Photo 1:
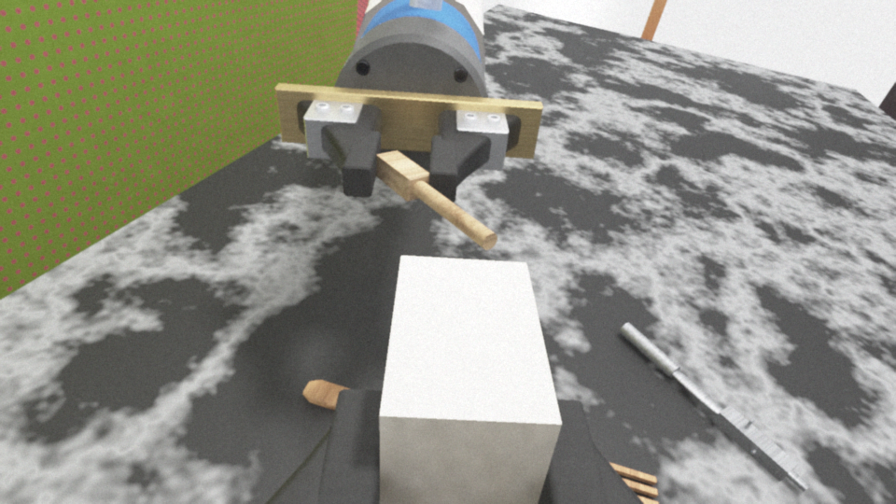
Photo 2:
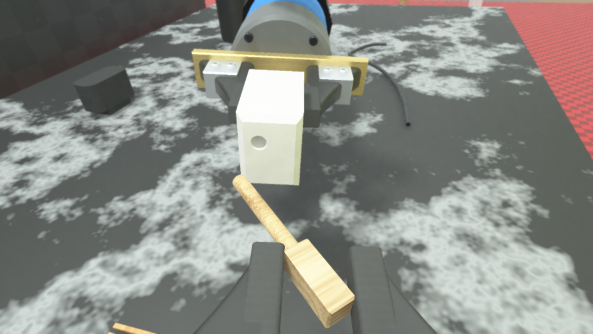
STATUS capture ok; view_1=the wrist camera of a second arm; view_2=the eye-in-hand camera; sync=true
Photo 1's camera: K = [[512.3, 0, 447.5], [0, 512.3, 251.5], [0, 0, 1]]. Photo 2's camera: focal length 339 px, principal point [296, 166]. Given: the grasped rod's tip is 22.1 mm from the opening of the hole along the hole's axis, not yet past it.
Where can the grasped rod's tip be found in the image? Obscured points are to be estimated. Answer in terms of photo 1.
[490, 241]

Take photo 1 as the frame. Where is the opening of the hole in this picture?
[478, 298]

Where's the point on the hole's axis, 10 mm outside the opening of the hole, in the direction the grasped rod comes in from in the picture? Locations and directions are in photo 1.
[476, 270]

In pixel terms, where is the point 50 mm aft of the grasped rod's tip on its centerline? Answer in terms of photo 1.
[390, 166]

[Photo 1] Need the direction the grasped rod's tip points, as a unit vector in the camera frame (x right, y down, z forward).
[0.57, 0.48, -0.67]

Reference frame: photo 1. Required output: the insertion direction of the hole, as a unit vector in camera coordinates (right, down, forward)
[0.00, 0.56, -0.83]

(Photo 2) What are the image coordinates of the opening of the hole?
[258, 142]

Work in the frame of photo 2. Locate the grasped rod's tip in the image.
[239, 180]

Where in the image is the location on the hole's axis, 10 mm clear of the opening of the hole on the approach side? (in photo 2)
[255, 159]

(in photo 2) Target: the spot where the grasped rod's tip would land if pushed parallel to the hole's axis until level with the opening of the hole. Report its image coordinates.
[248, 141]

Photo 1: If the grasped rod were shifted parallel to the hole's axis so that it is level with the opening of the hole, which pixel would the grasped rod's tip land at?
[497, 298]

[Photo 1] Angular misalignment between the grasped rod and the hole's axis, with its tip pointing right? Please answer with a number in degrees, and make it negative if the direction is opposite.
34

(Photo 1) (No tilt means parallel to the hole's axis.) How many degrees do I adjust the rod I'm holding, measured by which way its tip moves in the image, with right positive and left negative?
-34°

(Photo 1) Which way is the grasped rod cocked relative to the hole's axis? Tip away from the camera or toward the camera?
away

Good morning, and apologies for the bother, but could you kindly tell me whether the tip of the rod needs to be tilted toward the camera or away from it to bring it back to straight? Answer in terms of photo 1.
Toward

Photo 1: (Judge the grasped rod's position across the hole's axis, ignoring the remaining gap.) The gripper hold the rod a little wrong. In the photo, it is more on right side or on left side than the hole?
Right side
